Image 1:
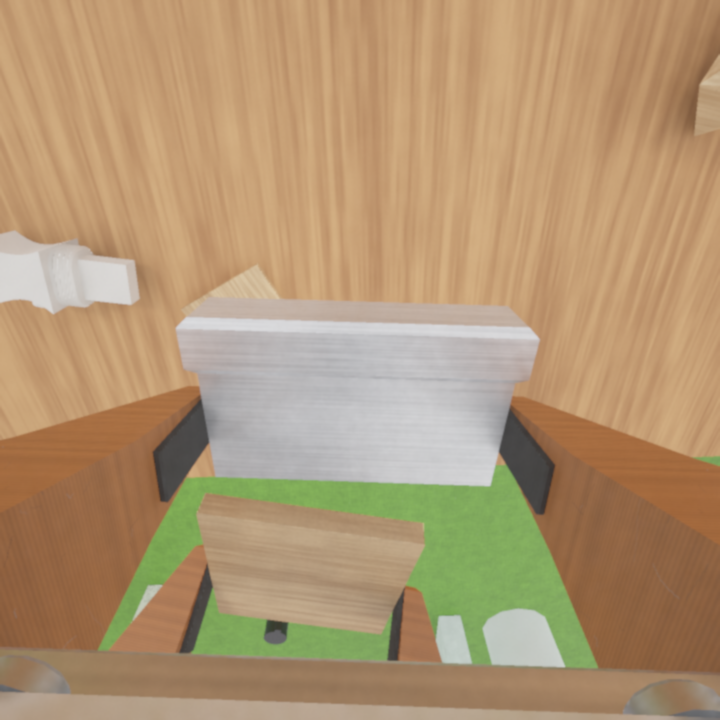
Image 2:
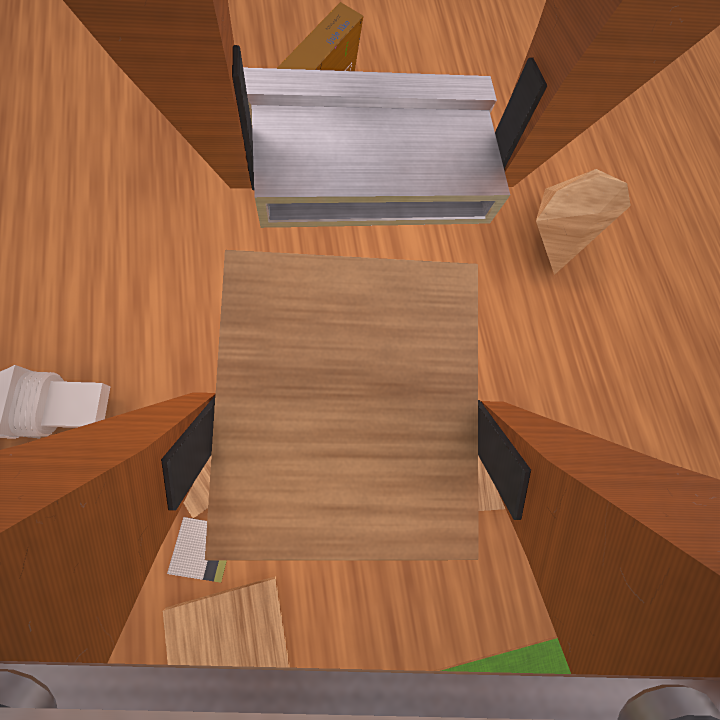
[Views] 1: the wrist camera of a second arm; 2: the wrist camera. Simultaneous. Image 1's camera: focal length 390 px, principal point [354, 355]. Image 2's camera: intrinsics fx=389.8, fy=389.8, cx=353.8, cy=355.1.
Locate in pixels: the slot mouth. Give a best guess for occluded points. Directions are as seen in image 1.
[353, 463]
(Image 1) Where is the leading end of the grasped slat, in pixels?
[313, 518]
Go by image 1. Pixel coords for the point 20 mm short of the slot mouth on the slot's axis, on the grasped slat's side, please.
[351, 528]
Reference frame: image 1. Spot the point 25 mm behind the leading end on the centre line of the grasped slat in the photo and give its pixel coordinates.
[307, 567]
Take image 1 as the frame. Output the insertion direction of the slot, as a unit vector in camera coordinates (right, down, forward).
[0.03, -0.89, -0.45]
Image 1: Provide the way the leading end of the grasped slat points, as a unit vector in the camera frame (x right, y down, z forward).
[0.13, -0.78, -0.61]
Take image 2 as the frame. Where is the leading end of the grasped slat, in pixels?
[353, 261]
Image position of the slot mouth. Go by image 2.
[383, 211]
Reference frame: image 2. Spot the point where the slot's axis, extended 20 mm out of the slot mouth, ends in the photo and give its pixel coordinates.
[395, 292]
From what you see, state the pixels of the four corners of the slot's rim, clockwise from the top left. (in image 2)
[267, 204], [495, 202], [485, 217], [269, 221]
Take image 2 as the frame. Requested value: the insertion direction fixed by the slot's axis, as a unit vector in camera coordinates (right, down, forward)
[-0.10, -0.96, 0.28]
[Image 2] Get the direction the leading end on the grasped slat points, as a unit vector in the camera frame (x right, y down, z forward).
[0.03, -0.99, 0.10]
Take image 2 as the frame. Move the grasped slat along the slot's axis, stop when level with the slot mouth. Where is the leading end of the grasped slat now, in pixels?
[347, 204]
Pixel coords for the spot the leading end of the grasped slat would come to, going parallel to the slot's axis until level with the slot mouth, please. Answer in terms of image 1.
[311, 471]
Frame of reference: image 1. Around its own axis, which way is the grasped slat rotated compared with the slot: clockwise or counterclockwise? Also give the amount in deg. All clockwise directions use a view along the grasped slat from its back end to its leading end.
counterclockwise, 2 degrees
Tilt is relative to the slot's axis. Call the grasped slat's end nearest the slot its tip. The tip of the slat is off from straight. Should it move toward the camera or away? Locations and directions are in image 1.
away
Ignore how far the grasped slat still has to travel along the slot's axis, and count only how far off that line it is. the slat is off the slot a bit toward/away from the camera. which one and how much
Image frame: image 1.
toward, 2.2 mm
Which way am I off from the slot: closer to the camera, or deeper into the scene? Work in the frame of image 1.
Closer to the camera.
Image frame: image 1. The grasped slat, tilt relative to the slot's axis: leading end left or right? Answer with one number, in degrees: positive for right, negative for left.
5
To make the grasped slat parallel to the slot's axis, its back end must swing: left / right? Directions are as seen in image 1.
right
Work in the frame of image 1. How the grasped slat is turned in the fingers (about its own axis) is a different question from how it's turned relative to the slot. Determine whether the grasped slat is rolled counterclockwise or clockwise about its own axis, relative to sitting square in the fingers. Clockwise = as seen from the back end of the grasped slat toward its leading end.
clockwise
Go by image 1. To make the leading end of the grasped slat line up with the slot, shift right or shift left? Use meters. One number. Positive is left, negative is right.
-0.0088
